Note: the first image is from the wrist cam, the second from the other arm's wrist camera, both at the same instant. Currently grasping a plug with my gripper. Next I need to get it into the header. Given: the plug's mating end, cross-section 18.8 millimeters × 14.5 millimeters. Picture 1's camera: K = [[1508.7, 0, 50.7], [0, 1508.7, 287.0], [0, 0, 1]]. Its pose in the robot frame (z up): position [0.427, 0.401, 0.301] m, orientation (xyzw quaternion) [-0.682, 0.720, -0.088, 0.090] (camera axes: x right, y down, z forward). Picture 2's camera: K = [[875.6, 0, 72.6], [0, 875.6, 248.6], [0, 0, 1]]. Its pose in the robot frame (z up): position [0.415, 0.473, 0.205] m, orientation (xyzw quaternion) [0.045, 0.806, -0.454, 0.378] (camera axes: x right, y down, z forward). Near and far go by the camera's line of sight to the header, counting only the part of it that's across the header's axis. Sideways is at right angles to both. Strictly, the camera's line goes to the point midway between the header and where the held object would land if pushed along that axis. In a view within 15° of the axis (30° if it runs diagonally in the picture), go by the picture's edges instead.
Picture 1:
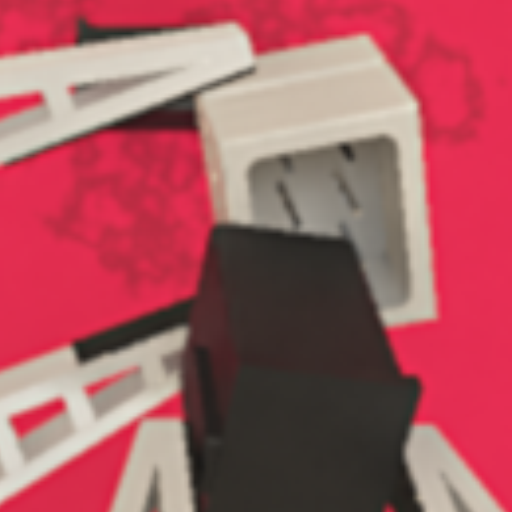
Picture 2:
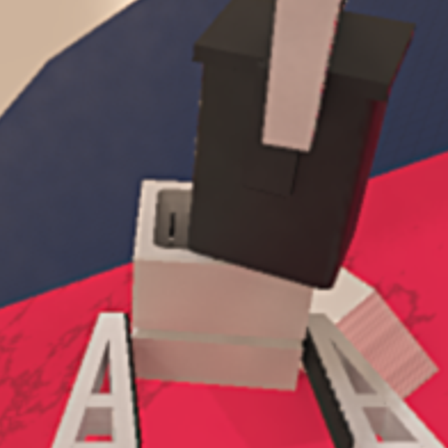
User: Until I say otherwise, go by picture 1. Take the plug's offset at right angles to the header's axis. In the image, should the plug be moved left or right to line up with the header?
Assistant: Right

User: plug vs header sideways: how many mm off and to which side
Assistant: 8.9 mm, left
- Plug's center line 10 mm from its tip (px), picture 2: x=282, y=175

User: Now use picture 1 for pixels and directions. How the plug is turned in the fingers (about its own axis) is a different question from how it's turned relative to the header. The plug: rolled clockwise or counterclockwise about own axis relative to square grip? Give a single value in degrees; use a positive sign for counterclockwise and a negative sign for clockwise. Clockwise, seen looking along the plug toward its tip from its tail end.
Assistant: -6.9

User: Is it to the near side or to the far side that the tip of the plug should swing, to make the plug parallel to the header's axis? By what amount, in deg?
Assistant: 0.1° to the far side
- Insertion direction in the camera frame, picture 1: [-0.03, -0.45, 0.89]
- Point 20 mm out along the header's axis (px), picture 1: x=377, y=331
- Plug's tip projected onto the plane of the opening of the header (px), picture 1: x=259, y=299
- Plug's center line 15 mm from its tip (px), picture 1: x=283, y=393
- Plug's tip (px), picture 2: x=271, y=239

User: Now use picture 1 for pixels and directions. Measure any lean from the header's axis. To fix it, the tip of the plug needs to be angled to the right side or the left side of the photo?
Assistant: It needs to be angled to the left side.

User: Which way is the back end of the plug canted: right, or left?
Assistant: It's canted left.
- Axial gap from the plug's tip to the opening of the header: 2.8 mm
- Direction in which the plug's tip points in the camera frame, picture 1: [0.01, -0.47, 0.88]

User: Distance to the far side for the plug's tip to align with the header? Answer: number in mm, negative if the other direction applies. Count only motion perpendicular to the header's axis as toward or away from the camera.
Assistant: -3.9
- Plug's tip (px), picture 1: x=264, y=313
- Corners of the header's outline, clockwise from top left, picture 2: x=157, y=187, x=290, y=195, x=298, y=256, x=151, y=247
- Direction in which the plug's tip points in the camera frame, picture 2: [0.01, 0.77, 0.64]

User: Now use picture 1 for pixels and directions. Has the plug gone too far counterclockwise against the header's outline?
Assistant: No

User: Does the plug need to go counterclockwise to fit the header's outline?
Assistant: Yes
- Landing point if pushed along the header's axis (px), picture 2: x=268, y=257
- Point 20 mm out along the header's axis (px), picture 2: x=237, y=88
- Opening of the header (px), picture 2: x=224, y=220
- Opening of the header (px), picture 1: x=331, y=234

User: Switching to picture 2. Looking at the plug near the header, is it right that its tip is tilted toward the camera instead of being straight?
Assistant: No

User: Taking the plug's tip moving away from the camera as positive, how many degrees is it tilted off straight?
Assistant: 2.7°

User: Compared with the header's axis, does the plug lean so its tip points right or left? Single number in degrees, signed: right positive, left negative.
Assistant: -1.0
